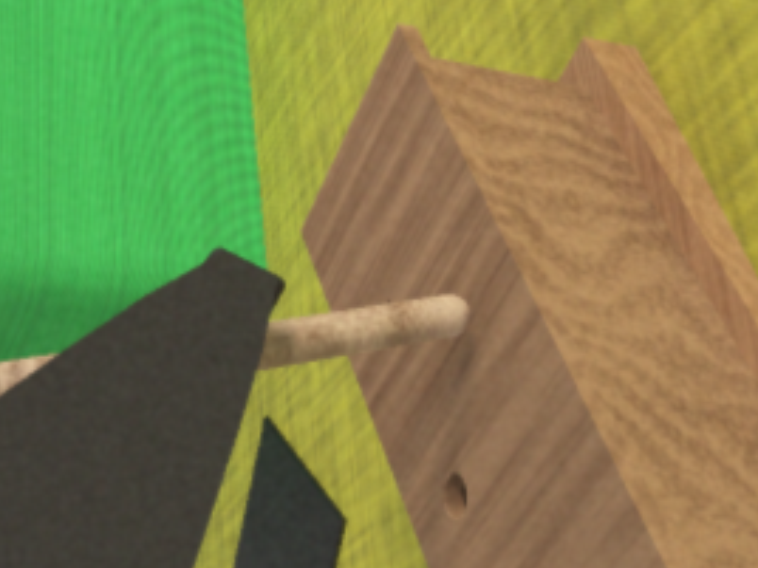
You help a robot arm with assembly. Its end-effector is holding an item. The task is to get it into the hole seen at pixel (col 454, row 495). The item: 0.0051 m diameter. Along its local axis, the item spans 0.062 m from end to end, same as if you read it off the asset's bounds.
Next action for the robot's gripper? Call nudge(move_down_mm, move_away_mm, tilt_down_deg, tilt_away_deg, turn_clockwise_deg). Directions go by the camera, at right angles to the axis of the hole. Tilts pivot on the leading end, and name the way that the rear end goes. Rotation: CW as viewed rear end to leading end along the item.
nudge(22.4, 8.1, -9, -7, 0)

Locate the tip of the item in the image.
(468, 312)

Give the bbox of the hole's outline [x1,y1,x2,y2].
[443, 473, 466, 517]

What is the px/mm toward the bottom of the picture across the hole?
8.0

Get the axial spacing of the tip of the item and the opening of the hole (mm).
1.9

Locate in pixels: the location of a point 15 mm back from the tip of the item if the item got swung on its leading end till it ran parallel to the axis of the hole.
(346, 311)

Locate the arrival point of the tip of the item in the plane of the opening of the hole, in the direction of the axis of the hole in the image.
(482, 313)
